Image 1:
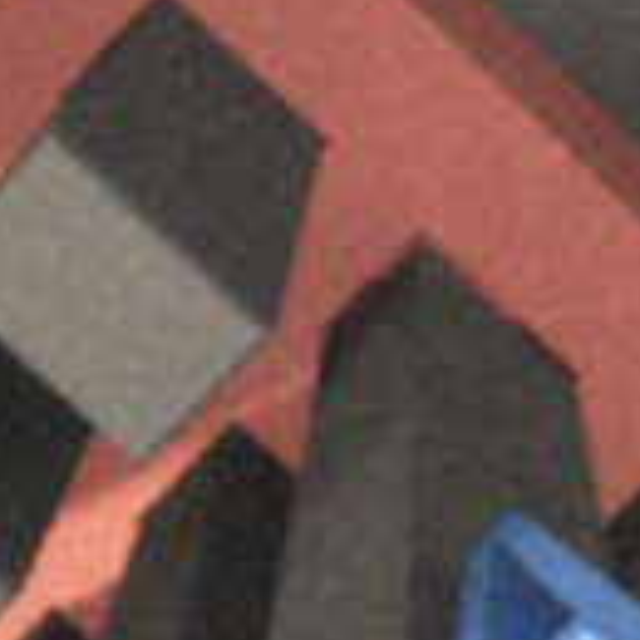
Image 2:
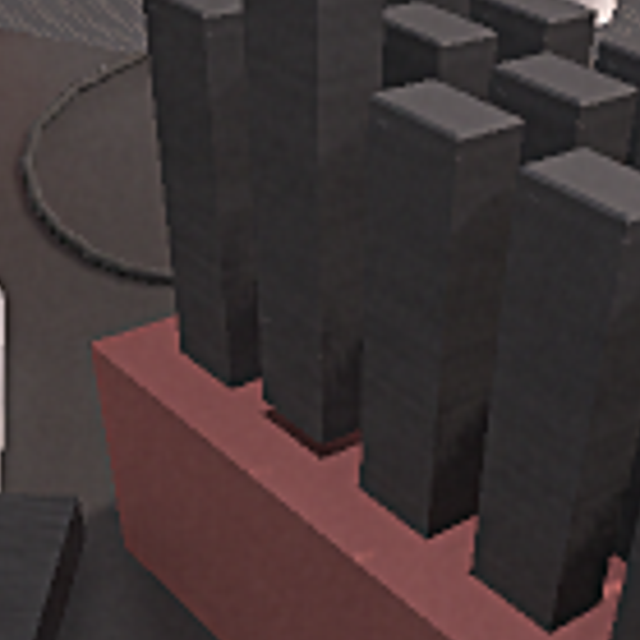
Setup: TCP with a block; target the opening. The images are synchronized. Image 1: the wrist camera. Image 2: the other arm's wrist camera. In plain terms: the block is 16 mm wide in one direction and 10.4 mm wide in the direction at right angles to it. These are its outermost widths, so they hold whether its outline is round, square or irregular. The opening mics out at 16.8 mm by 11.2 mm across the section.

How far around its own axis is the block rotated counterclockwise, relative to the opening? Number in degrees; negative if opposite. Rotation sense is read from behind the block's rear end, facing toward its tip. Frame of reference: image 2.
0
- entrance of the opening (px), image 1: (450, 355)
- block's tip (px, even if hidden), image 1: (450, 362)
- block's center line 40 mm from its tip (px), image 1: (452, 535)
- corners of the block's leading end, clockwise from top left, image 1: (420, 247), (568, 385), (480, 474), (331, 338)
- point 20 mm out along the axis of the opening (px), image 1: (450, 431)
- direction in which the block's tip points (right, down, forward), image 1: [0.00, -0.18, 0.98]
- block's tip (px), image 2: (317, 415)
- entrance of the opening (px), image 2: (317, 425)
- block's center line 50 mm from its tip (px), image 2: (312, 83)
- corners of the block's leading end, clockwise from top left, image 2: (267, 404), (313, 386), (368, 426), (322, 445)
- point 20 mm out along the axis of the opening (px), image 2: (316, 311)
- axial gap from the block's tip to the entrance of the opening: 1.9 mm
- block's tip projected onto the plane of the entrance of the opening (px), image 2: (317, 424)
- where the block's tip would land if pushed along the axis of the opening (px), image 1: (450, 355)
